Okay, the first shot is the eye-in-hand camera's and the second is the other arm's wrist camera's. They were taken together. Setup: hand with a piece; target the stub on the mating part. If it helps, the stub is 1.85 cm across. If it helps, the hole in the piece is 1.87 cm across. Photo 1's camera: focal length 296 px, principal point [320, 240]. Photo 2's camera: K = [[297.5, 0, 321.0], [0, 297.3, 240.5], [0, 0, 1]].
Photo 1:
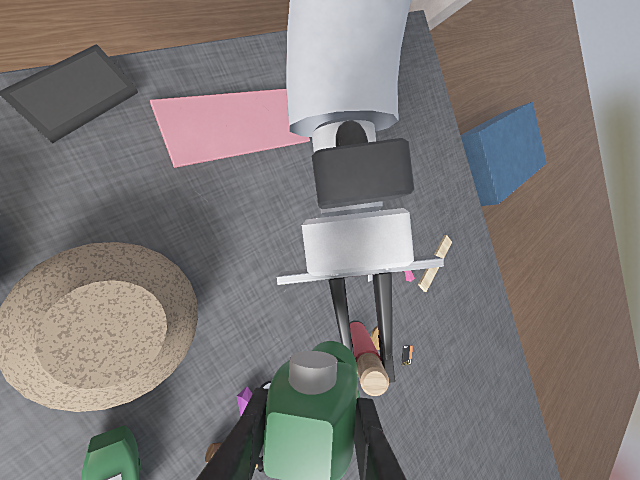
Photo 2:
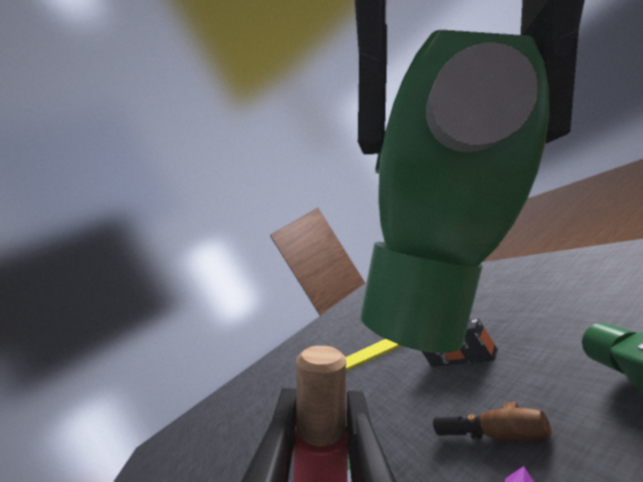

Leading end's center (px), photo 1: [331, 366]
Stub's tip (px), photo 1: [375, 382]
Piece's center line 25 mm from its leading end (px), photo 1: [324, 384]
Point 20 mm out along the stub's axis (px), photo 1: [381, 398]
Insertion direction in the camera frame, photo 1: [0.02, 0.04, 1.00]
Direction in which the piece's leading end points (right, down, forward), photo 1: [0.19, 0.05, 0.98]
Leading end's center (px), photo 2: [408, 327]
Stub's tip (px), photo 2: [321, 354]
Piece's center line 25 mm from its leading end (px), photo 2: [427, 244]
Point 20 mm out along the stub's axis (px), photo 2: [321, 301]
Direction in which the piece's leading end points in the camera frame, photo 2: [-0.17, 0.98, 0.13]
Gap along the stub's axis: 18.7 mm
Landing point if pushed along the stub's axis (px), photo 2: [406, 388]
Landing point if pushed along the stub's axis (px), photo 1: [331, 354]
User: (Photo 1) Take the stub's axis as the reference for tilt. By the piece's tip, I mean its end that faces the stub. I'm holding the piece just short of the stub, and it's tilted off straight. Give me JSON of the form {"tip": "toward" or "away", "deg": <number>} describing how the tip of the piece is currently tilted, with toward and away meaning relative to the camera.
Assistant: {"tip": "away", "deg": 3}
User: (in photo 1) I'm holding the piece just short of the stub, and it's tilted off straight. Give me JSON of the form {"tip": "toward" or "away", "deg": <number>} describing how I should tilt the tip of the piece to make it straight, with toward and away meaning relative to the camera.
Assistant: {"tip": "toward", "deg": 3}
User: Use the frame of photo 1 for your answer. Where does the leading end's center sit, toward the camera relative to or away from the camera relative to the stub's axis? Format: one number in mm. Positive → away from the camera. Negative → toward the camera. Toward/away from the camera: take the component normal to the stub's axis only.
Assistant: -23.2
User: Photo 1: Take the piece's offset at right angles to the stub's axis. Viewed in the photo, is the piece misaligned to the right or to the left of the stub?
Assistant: Left
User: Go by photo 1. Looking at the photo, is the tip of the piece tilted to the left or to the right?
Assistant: To the right.
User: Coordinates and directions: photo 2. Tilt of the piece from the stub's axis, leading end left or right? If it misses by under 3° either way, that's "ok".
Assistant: Left
